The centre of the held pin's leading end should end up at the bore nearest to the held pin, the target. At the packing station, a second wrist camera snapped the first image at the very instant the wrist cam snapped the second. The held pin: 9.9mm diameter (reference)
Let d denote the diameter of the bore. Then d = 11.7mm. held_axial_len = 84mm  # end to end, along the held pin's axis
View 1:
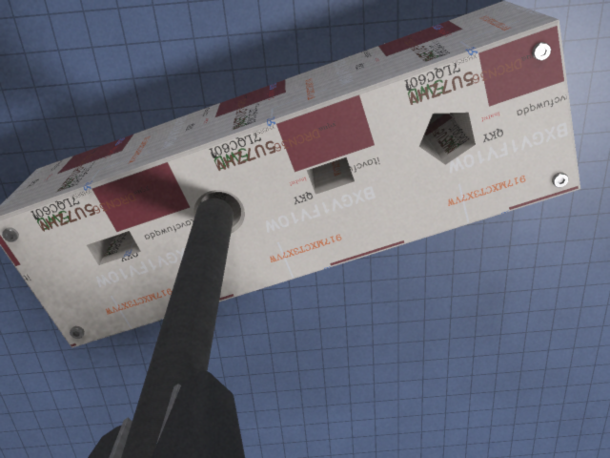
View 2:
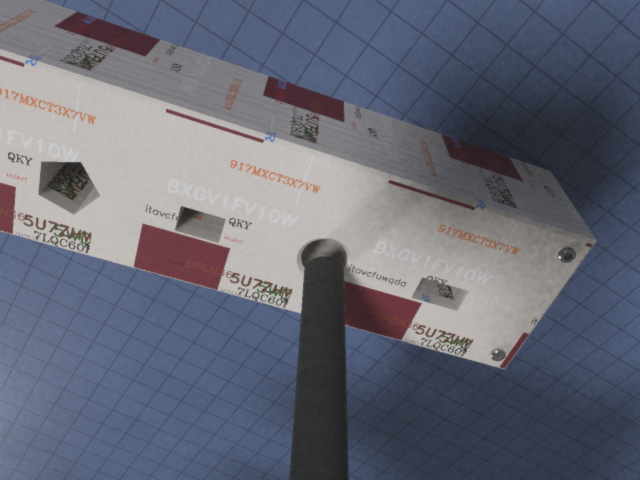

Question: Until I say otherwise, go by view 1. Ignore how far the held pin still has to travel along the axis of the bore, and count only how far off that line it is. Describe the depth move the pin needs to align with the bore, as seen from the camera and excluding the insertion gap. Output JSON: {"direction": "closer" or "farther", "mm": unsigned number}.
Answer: {"direction": "farther", "mm": 0.8}
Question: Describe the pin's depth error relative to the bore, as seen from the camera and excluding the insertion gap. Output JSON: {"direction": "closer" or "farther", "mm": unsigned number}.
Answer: {"direction": "closer", "mm": 0.8}
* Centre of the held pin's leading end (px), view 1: (214, 215)
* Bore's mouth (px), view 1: (219, 213)
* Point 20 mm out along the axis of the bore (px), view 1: (211, 250)
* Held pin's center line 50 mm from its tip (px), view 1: (186, 335)
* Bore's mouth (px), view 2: (324, 260)
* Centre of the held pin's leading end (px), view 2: (323, 272)
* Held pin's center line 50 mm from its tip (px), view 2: (319, 439)
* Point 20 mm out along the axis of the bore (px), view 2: (322, 312)
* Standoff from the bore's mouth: 3.3 mm
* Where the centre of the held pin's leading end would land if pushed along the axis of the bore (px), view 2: (324, 264)
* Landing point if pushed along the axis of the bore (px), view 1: (216, 209)
